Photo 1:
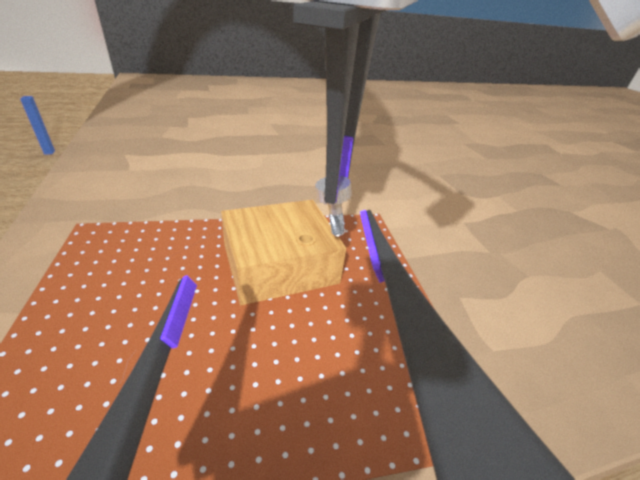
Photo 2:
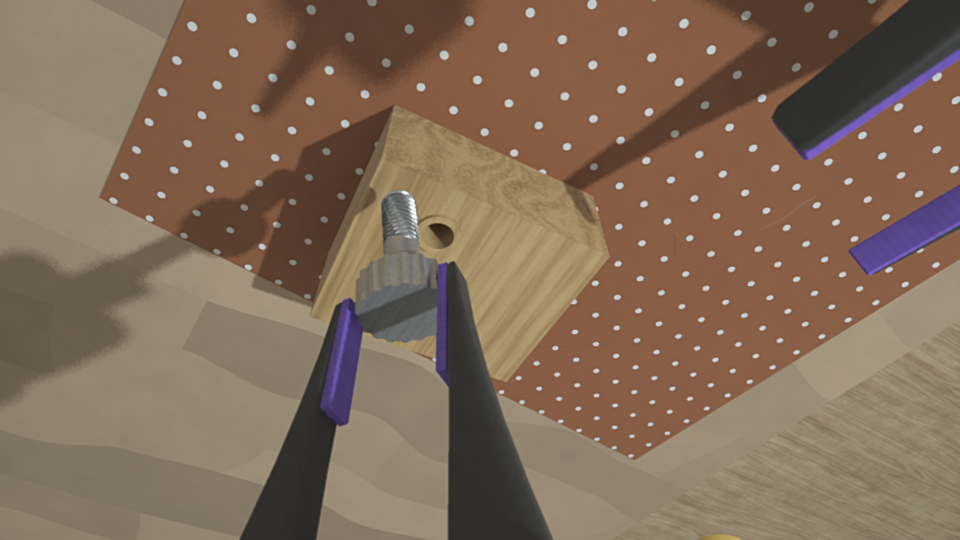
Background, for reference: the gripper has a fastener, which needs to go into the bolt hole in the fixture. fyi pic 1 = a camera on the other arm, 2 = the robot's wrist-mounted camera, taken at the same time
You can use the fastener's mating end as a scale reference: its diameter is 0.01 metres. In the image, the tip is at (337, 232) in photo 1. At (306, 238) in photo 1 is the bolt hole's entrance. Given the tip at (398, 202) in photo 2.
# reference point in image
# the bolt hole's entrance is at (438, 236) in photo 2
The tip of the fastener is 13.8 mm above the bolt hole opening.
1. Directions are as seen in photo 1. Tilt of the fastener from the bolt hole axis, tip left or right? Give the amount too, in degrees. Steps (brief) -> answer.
Tip at (337, 232)
20 mm back along its center line: (335, 209)
If it were straight, that would be at (341, 209)
The difference has a component of 5.8 px left
At about 1.42 px/mm, that's 5.8 / 1.42 = 4.1 mm
Its tail end leans asin(4.1 / 20) = 12° that way, so its tip points right
Final answer: 12° right
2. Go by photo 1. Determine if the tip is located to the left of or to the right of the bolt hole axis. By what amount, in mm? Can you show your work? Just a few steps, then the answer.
Tip at (337, 232), bolt hole at (306, 238)
Gap along the axis ≈ 13.8 mm
Pushed straight in, it lands at (335, 246)
Its miss has a component of 30.5 px right
Scale that way ≈ 1.3 px/mm
Offset = 30.5 / 1.3 = 23.5 mm
Final answer: 23.5 mm right
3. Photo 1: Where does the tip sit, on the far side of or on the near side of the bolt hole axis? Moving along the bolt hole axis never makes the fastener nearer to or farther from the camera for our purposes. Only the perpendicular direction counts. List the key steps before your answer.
Photo 1: tip at (337, 232), bolt hole at (306, 238)
Photo 2: tip at (398, 202), bolt hole at (438, 236)
Let g be the gap along the axis, d the offset away from photo 1's camera, and s the offset to the right in photo 1
s ≈ 23.5 mm
In photo 1 it looks 6.6 mm out along the axis: 0.79 g + 0.61 d - 0.03 s = 6.6
In photo 2 it looks -12.0 mm across the axis (right is positive): -0.72 d - 0.69 s = -12.0
Solving: g = 13.8 mm, d = -5.9 mm
Final answer: Near side
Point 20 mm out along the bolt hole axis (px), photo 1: (307, 217)
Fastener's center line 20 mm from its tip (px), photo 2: (401, 253)
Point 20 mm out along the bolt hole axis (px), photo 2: (435, 275)
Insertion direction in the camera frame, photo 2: [-0.01, -0.64, 0.77]
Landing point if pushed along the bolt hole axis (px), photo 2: (402, 177)
